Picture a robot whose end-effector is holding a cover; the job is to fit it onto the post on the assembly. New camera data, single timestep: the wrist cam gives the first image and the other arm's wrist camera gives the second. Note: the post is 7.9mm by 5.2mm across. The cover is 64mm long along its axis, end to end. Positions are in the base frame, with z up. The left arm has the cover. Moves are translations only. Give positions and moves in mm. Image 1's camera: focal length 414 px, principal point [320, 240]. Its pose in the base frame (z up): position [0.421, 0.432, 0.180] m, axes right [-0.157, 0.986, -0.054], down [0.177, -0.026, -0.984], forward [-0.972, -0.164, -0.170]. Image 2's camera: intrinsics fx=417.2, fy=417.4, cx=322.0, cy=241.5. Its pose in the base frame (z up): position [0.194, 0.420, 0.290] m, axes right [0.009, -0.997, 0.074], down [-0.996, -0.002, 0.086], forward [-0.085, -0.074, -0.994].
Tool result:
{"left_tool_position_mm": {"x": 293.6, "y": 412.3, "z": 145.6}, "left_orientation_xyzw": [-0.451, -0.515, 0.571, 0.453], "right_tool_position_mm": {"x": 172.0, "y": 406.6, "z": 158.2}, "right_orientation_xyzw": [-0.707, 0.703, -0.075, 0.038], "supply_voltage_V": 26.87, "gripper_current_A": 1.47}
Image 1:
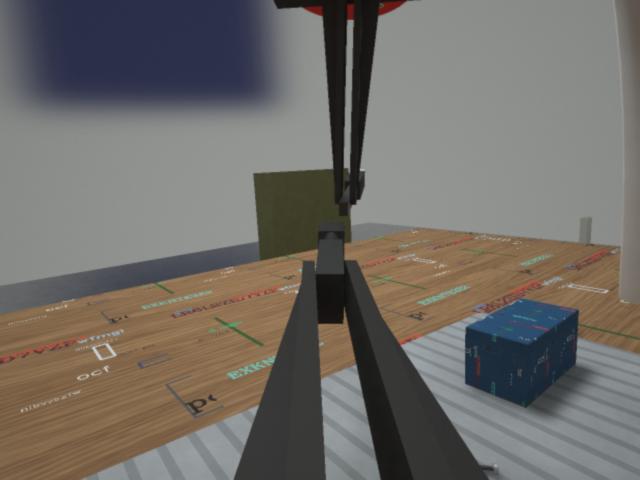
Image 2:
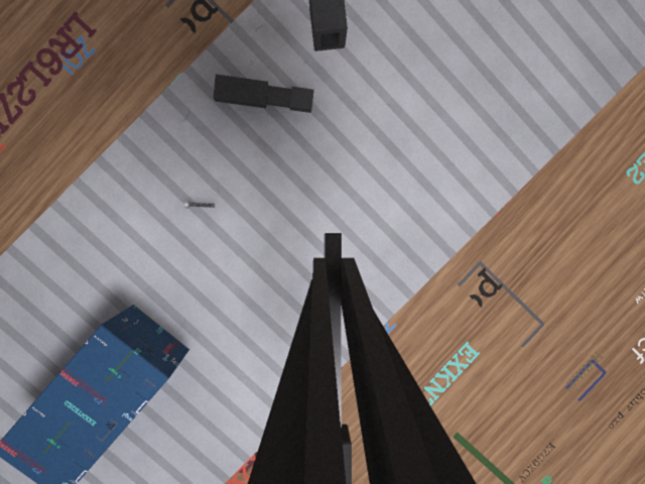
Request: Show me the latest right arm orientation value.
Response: [-0.707, 0.703, -0.075, 0.038]
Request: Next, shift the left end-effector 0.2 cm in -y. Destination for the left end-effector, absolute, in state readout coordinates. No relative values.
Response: {"x": 293.6, "y": 410.3, "z": 145.6}
